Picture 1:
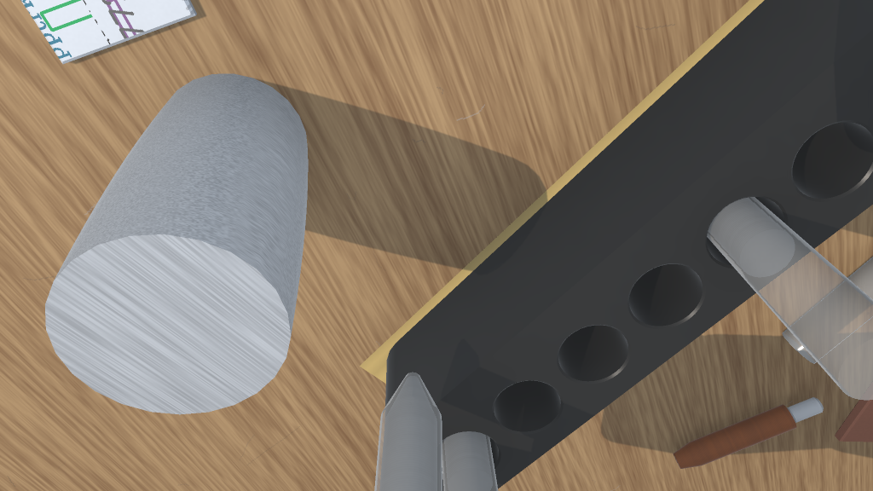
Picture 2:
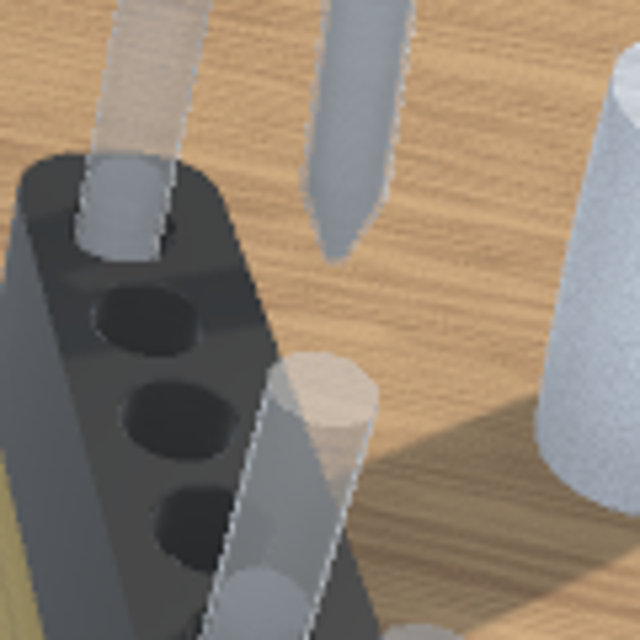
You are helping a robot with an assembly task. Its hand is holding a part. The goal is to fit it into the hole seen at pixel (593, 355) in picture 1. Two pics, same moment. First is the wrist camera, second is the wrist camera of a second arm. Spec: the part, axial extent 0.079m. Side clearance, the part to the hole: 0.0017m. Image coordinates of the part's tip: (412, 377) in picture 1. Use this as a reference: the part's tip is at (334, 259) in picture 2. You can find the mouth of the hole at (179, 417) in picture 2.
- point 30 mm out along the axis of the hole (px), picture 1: (635, 455)
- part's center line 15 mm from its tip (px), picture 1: (410, 433)
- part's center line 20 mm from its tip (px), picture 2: (350, 140)
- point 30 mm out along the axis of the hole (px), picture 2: (219, 245)
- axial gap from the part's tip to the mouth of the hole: 3.8 mm
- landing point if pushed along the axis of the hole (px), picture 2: (328, 279)
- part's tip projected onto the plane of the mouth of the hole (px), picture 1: (412, 366)

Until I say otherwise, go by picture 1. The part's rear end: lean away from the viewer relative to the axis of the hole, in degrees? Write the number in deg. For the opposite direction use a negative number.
7

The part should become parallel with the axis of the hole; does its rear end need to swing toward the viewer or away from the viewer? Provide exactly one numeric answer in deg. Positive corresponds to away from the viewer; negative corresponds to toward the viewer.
-7

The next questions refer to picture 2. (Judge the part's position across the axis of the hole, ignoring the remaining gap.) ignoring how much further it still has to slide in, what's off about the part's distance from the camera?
it's too far

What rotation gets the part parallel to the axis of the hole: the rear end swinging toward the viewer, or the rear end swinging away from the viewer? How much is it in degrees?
6 deg toward
